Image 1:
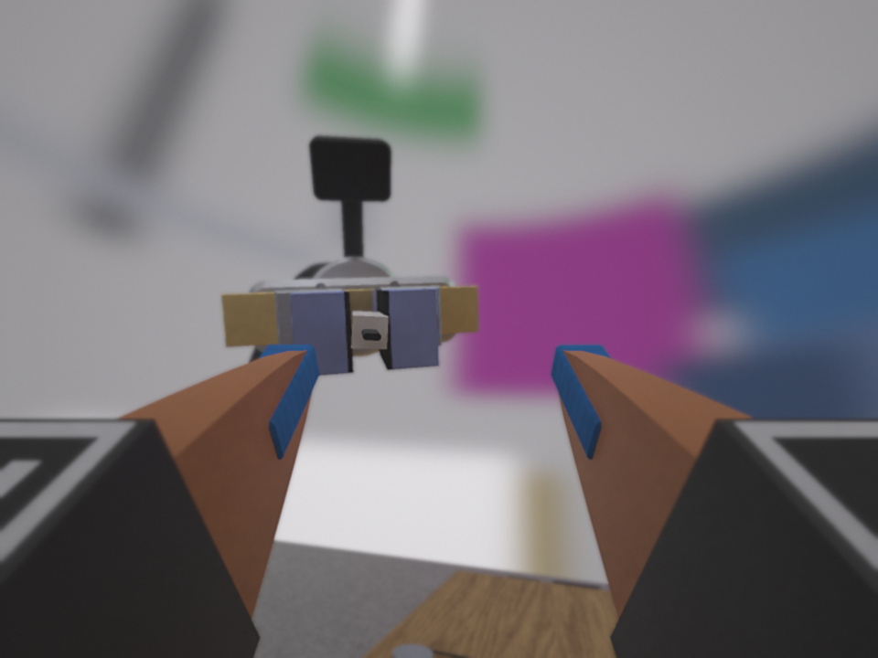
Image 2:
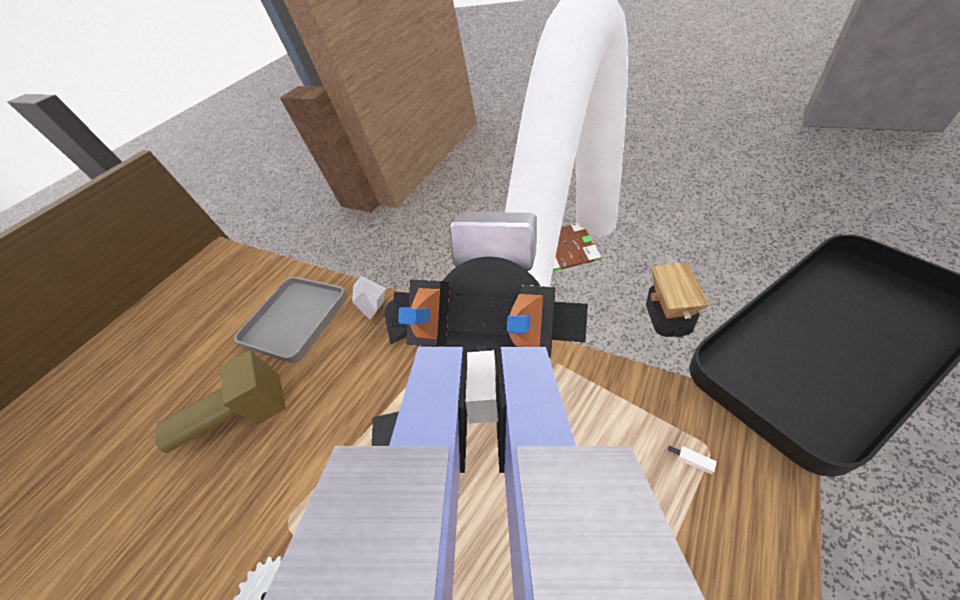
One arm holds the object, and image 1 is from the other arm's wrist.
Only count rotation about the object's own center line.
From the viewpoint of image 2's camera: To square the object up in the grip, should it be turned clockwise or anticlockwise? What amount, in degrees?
clockwise, 5°
